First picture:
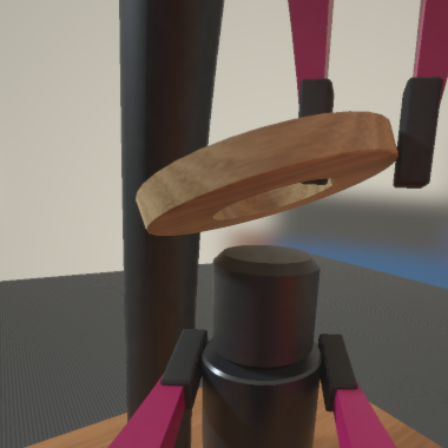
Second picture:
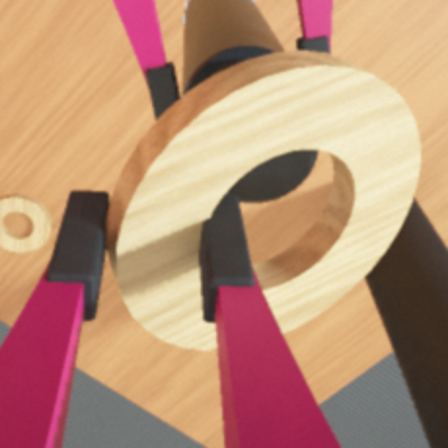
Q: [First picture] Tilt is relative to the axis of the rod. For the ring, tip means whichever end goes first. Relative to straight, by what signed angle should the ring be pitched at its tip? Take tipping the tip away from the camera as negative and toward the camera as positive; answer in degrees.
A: -11.2°

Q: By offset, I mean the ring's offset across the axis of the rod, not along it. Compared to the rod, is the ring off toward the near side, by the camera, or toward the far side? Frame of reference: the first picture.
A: Toward the far side, 3.4 mm.

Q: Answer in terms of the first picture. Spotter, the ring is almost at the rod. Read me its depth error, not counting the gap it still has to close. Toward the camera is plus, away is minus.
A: -3.4 mm

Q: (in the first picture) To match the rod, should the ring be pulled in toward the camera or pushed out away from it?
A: Pulled in

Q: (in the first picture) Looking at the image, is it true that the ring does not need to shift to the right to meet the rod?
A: Yes

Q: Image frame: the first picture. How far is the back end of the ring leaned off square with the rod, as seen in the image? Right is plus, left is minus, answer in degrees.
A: -20.0°

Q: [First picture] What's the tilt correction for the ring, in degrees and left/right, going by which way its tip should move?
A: 20.0° left

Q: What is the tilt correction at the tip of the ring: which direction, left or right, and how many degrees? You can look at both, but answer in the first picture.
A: Left, 20.0°
